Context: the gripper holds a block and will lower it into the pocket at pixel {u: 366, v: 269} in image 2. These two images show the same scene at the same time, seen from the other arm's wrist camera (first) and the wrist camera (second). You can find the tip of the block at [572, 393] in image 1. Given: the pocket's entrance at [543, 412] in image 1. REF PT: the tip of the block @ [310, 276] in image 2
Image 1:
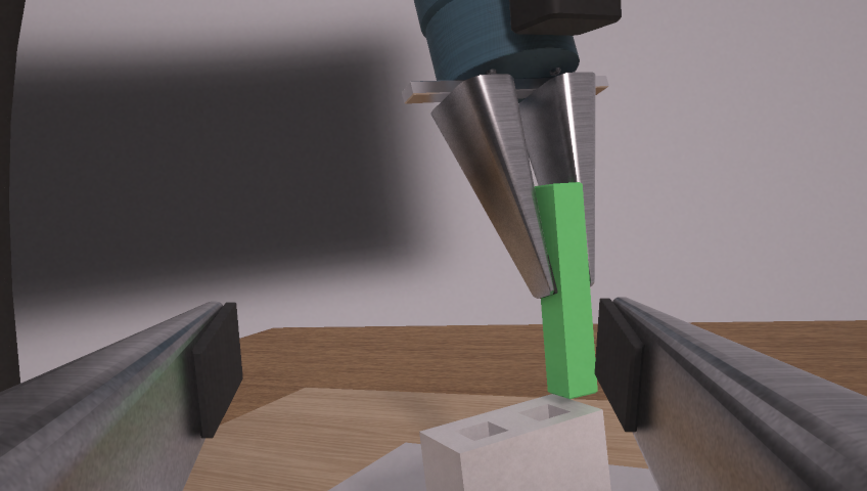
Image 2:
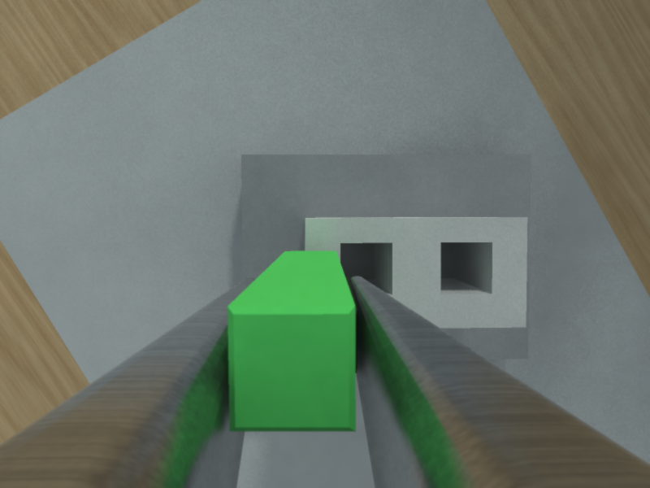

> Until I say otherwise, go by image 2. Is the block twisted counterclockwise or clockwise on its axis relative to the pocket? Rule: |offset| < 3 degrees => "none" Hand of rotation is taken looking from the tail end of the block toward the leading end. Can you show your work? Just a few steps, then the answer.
Across its leading end, its midline runs from [288, 276] to [333, 276]
Matched to the pocket, that would run from [288, 276] to [333, 276]
So it's rolled about 0°
Answer: none
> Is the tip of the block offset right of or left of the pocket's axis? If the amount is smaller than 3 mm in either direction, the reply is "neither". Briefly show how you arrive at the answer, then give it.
Leading end at [310, 276], pocket at [366, 269]
Gap along the axis ≈ 3.9 mm
Pushed straight in, it lands at [310, 274]
Its miss has a component of 55.8 px left
Scale that way ≈ 3.3 px/mm
Offset = 55.8 / 3.3 = 16.9 mm
Answer: Left
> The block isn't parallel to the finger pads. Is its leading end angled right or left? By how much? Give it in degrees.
2 degrees right
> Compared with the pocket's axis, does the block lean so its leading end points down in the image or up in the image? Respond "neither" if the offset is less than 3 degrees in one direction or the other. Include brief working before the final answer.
Leading end at [310, 276]
50 mm back along its center line: [304, 307]
If it were straight, that would be at [314, 306]
The difference has a component of 1.1 px down in the image
At about 5.09 px/mm, that's 1.1 / 5.09 = 0.2 mm
Its tail end leans asin(0.2 / 50) = 0° that way
Answer: neither
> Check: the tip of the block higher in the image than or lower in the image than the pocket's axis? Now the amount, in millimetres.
1.7 mm lower
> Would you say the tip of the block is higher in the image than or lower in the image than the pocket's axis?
Lower
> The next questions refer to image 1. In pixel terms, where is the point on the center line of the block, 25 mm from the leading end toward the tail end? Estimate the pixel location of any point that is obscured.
[568, 335]
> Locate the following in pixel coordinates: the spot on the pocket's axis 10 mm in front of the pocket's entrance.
[541, 388]
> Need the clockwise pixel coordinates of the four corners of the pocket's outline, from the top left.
[517, 412], [547, 403], [570, 411], [539, 421]
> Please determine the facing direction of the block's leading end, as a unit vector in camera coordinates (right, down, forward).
[0.08, 1.00, 0.04]
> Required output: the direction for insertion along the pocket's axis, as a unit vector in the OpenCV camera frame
[0.12, 0.99, 0.06]
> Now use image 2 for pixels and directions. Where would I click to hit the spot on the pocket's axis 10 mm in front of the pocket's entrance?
[370, 272]
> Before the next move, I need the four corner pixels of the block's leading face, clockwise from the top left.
[288, 253], [333, 253], [333, 298], [288, 298]
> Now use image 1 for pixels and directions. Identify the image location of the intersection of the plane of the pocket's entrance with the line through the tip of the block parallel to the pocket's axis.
[573, 402]
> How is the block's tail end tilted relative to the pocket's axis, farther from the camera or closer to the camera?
Farther
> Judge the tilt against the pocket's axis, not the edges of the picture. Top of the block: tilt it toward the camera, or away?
Toward
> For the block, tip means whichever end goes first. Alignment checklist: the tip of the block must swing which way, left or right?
right
